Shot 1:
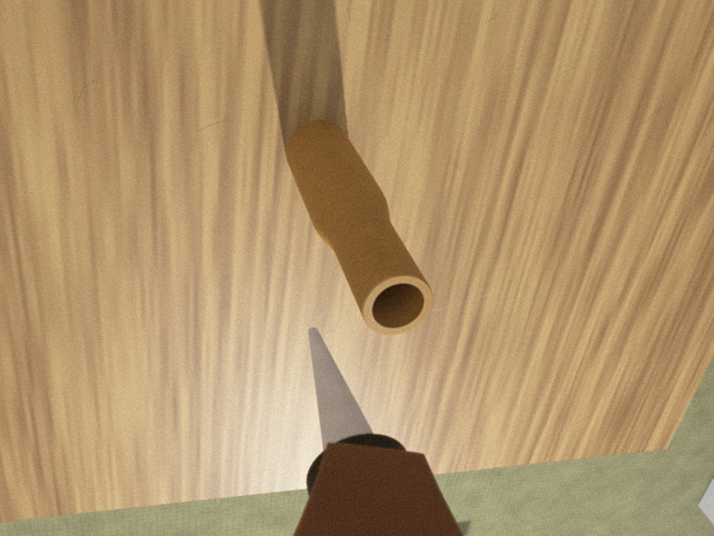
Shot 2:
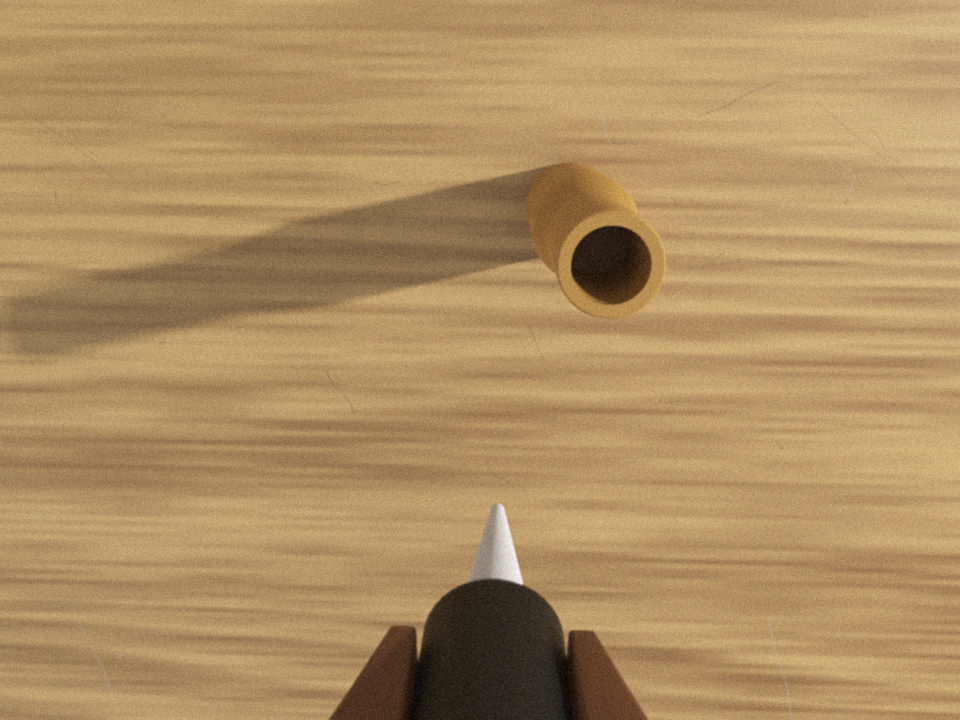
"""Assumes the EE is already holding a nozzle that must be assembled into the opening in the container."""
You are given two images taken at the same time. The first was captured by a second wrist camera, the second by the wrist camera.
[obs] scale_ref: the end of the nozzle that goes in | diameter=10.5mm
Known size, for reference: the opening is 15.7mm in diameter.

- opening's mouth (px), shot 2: [611, 265]
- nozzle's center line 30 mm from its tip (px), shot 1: [345, 432]
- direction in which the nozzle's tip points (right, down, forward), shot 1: [-0.24, -0.52, 0.82]
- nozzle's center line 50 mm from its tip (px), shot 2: [491, 696]
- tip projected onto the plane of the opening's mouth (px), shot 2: [499, 431]
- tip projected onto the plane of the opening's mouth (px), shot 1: [284, 243]
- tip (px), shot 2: [497, 509]
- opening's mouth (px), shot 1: [398, 306]
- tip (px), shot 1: [313, 331]
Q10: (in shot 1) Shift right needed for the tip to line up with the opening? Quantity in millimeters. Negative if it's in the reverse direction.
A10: 21.5
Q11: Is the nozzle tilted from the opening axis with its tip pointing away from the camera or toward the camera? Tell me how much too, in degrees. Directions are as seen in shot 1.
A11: away, 0.3°
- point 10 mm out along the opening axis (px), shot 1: [408, 326]
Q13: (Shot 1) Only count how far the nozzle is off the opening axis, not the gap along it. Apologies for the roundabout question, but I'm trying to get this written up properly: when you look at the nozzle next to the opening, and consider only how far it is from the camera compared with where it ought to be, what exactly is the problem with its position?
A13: It's too close to the camera
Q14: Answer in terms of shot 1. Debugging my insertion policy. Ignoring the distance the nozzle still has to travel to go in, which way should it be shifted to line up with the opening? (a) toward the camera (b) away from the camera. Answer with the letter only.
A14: b
